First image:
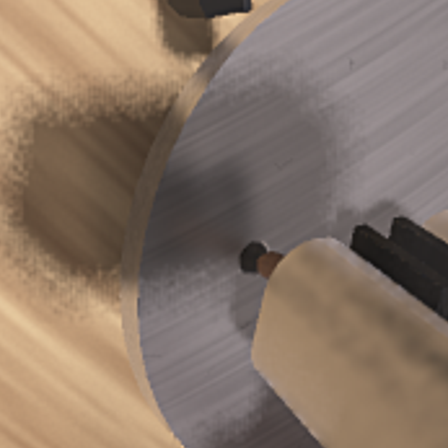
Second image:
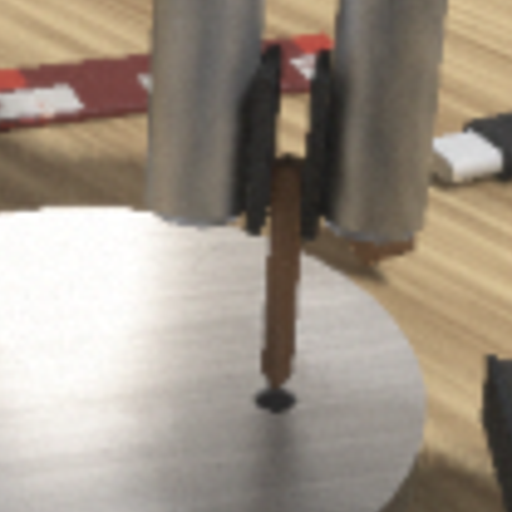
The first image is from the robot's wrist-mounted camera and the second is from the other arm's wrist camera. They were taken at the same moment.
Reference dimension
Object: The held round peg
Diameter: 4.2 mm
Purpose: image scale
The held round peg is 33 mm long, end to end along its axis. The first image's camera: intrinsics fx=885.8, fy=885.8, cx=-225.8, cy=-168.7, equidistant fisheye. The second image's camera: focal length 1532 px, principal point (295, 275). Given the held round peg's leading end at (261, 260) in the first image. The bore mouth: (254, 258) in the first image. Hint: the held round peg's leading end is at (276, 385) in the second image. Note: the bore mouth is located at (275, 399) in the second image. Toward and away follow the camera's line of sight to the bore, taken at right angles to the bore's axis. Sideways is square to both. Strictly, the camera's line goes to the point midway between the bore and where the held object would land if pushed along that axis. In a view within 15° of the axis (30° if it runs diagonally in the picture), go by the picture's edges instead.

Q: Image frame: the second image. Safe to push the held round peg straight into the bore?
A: Yes. It's lined up and straight, so push it straight in.
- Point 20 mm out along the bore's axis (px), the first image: (325, 287)
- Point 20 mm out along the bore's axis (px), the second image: (282, 269)
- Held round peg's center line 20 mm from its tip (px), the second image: (284, 254)
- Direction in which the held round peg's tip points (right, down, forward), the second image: [-0.06, 0.86, 0.52]
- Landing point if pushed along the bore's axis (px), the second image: (275, 399)
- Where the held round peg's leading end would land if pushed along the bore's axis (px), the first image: (254, 258)
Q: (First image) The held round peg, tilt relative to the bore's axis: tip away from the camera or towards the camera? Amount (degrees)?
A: Can't tell exactly from this view: somewhere between 17 degrees towards and 12 degrees away. I'd look again from closer, or from another side.
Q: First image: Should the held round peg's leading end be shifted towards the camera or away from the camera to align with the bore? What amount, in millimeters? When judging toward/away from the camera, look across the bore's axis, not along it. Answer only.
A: 0.0 mm
